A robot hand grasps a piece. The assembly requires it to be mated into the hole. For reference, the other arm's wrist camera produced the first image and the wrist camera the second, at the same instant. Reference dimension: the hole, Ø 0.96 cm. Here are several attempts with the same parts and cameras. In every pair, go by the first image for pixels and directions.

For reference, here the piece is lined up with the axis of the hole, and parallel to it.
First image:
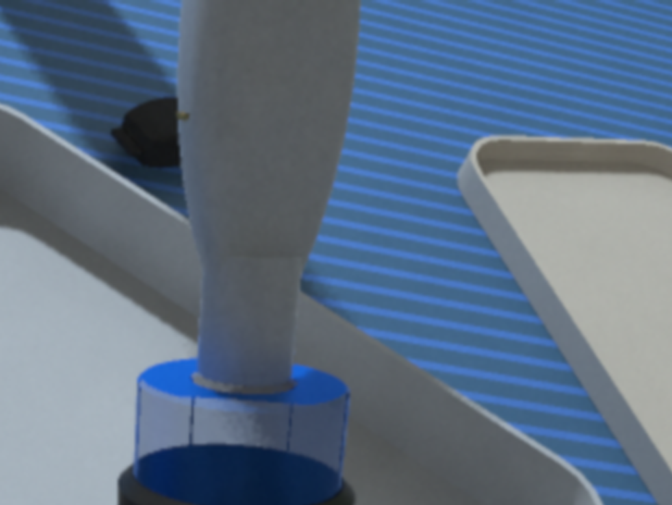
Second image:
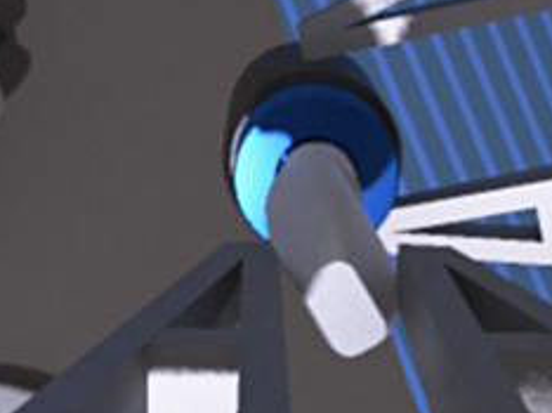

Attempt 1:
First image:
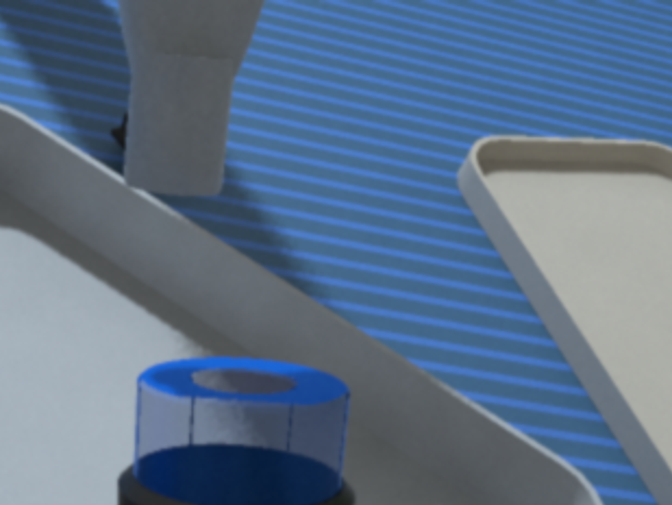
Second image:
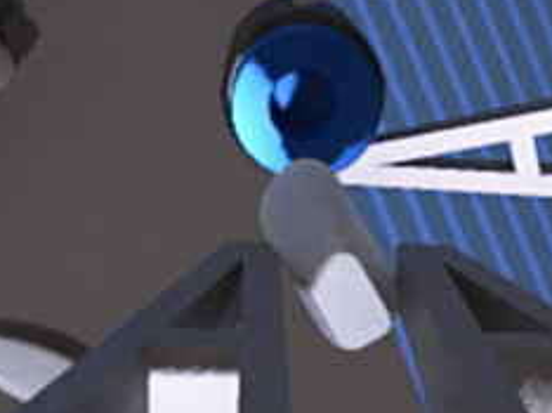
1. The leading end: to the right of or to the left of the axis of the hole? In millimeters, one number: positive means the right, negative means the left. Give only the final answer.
-8
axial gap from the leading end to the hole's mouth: 17 mm

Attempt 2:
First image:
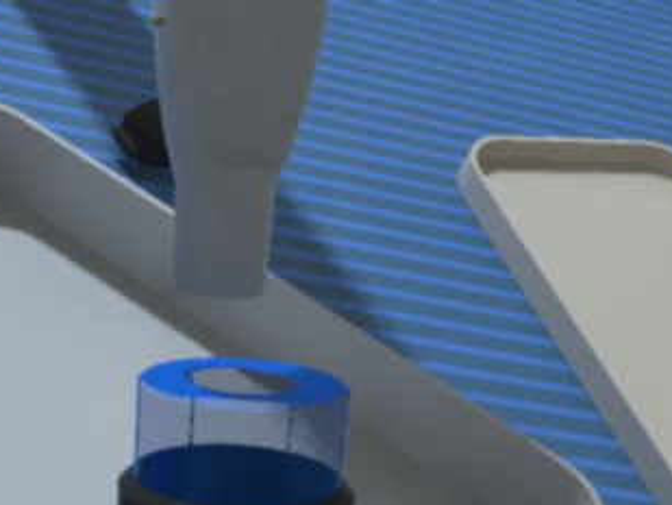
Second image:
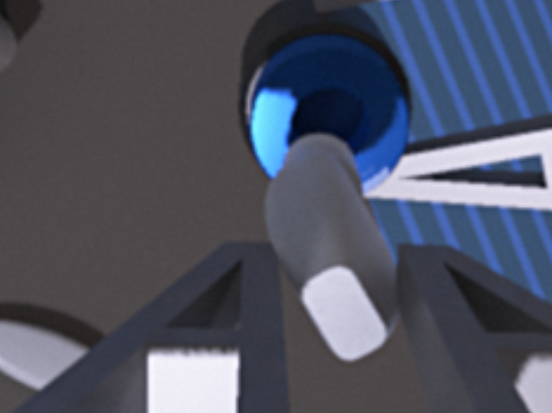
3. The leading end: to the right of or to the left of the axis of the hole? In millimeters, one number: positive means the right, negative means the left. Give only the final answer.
-3
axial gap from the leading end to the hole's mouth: 8 mm

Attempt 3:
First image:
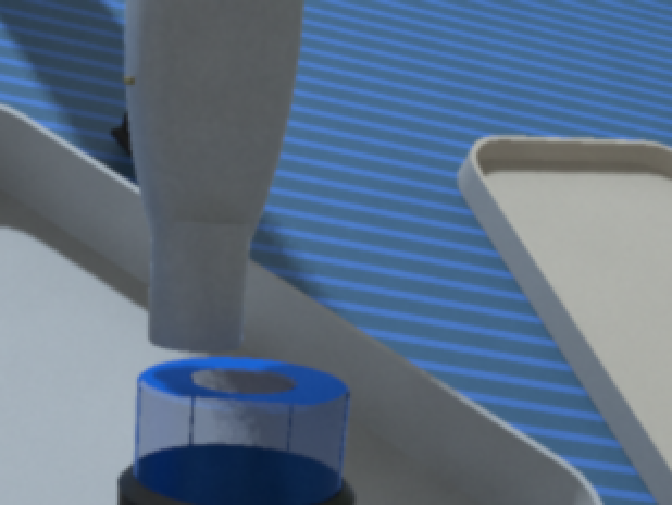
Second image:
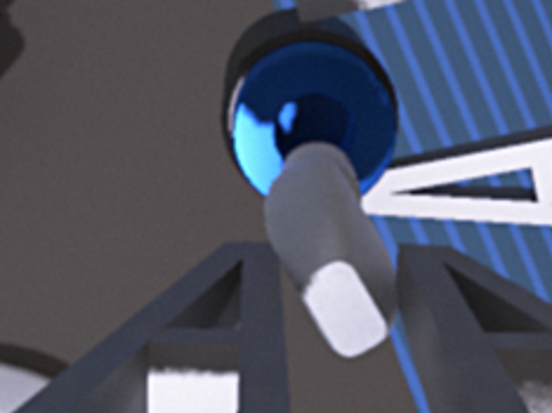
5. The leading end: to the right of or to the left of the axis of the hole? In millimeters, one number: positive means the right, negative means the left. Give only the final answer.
-5
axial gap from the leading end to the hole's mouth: 3 mm
